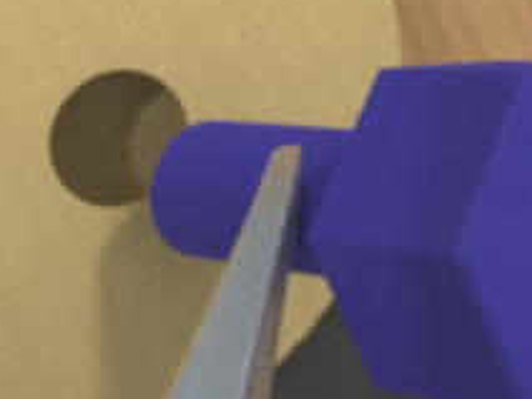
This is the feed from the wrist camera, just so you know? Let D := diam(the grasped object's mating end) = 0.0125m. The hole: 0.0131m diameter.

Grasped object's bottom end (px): [207, 187]
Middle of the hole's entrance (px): [120, 137]
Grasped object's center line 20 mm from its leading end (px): [345, 203]
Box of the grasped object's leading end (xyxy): [149, 120, 261, 256]
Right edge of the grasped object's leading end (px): [261, 184]
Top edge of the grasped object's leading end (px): [214, 119]
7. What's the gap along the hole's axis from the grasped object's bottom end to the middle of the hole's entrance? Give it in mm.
Unclear when looking along the axis: about 0 to 11 mm. A side view would settle it.
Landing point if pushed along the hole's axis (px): [192, 185]
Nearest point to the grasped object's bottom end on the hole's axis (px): [132, 138]
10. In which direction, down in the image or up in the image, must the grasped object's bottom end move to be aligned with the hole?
Up
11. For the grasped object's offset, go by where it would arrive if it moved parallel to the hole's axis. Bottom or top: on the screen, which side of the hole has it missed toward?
bottom
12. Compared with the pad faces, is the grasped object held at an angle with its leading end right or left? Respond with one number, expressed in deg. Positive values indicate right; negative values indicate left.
-45
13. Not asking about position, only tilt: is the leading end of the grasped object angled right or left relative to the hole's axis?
Left
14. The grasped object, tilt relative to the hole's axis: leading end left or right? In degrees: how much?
23° left
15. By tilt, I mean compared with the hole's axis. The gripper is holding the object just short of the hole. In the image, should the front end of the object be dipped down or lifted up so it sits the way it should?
down
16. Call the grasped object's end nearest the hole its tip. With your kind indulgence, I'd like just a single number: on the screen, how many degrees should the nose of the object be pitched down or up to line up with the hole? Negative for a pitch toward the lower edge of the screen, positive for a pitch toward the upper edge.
-2°
